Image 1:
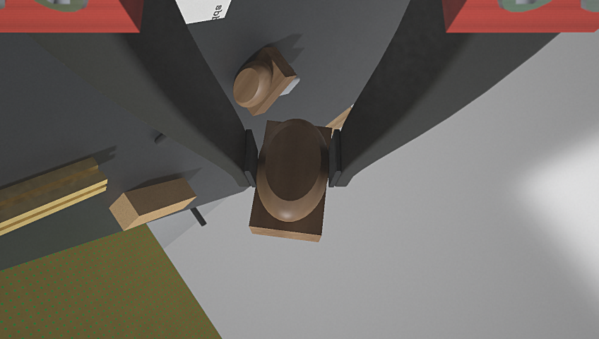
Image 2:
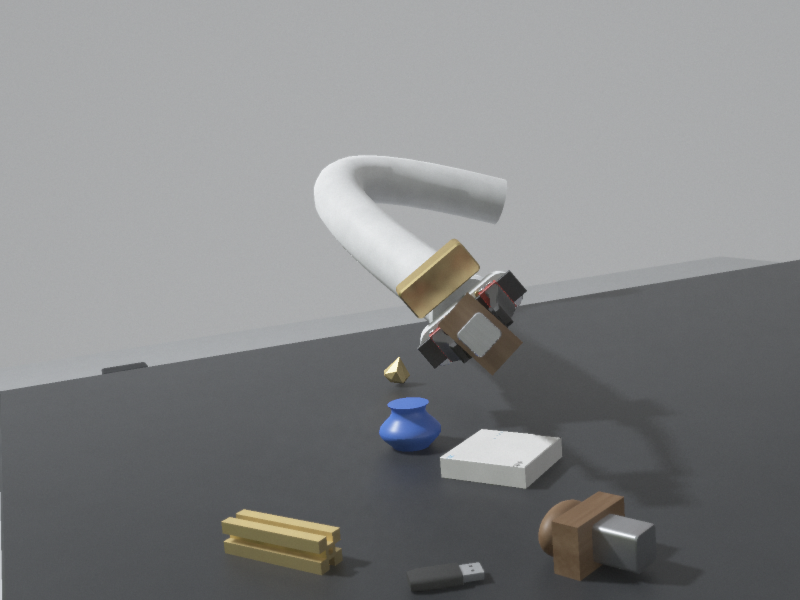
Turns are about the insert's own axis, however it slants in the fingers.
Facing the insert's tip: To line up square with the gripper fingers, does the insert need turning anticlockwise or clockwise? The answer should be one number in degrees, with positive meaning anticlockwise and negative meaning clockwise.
-7.3

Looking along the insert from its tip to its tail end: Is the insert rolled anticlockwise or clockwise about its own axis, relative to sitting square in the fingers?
anticlockwise

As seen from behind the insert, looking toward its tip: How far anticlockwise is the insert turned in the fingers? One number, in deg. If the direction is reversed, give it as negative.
-7.3
